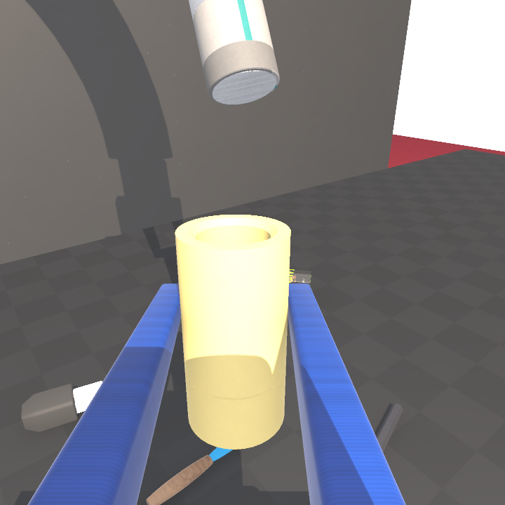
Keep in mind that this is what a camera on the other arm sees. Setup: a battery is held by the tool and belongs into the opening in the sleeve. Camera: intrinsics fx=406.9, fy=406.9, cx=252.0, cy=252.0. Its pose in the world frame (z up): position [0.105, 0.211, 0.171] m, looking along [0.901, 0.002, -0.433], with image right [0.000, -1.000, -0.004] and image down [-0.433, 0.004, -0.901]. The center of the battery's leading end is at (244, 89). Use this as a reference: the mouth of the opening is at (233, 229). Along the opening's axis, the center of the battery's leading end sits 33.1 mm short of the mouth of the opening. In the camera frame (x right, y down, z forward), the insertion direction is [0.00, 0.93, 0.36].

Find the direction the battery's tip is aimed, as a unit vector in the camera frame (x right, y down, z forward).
[0.21, 0.98, -0.07]

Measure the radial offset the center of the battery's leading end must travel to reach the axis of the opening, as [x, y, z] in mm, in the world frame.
[-12.4, 2.8, 1.0]

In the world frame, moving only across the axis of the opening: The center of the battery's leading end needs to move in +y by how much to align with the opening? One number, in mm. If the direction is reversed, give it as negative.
2.8

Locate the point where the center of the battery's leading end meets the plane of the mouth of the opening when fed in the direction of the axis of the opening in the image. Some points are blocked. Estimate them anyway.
(245, 216)

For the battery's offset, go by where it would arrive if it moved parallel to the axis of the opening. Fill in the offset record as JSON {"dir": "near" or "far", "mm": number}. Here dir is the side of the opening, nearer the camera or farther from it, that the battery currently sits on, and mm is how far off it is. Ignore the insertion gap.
{"dir": "far", "mm": 12.3}

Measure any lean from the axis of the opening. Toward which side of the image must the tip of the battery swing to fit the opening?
Left

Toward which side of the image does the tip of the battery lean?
Right

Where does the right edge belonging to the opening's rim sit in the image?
(270, 229)

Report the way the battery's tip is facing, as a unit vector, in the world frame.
[-0.48, -0.20, -0.85]

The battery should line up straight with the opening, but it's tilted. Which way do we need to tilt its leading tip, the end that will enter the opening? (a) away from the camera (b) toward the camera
a

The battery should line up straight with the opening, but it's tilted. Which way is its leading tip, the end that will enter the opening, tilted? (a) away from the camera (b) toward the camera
b

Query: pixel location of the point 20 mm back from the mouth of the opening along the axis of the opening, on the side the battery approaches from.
(231, 148)

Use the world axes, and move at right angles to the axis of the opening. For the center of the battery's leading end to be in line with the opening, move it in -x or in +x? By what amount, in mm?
-x, 12.4 mm

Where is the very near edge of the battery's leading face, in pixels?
(241, 70)
